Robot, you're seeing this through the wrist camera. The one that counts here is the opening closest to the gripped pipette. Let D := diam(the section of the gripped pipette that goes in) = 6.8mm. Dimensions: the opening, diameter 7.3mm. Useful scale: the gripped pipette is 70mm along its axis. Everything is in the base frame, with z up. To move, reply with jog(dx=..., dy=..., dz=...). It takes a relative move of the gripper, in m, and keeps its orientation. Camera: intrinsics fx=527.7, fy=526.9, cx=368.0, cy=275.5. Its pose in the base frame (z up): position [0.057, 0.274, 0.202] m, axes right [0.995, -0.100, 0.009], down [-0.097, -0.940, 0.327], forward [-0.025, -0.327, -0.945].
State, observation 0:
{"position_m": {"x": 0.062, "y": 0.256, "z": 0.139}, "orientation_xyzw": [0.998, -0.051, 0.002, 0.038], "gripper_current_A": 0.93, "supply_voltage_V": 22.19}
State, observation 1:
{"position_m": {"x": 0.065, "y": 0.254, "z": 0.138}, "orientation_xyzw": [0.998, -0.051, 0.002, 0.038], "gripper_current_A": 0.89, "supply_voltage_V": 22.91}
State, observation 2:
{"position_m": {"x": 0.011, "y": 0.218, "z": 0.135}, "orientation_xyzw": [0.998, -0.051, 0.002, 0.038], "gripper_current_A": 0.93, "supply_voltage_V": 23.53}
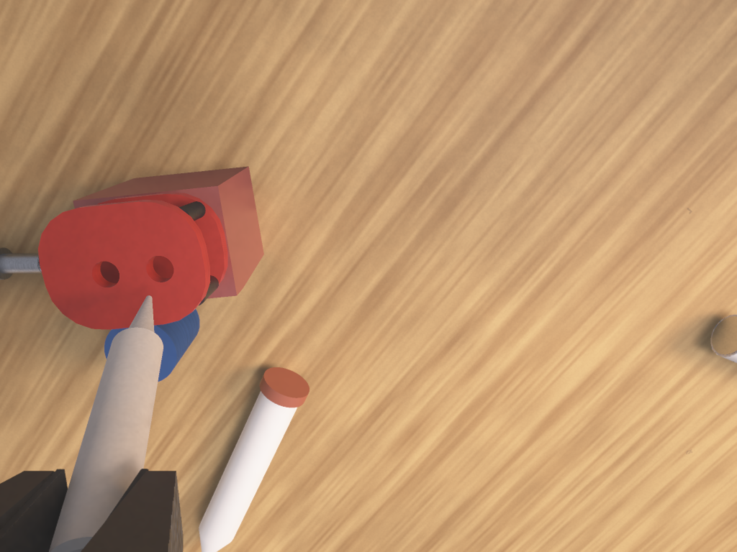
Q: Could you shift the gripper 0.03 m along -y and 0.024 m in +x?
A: jog(dx=0.024, dy=-0.030, dz=0.000)
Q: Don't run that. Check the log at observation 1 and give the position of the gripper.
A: {"x": 0.065, "y": 0.254, "z": 0.138}
